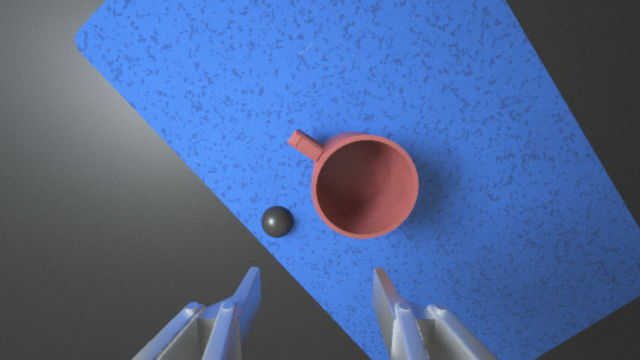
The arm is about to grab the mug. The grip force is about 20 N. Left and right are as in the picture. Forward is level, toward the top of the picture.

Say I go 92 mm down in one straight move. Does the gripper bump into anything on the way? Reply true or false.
true
